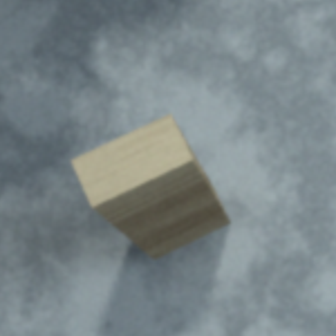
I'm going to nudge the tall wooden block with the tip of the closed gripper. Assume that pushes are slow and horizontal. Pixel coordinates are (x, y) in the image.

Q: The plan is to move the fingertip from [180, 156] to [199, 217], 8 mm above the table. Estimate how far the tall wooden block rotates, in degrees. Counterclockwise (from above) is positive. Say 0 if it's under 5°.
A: -33

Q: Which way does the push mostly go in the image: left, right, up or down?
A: down
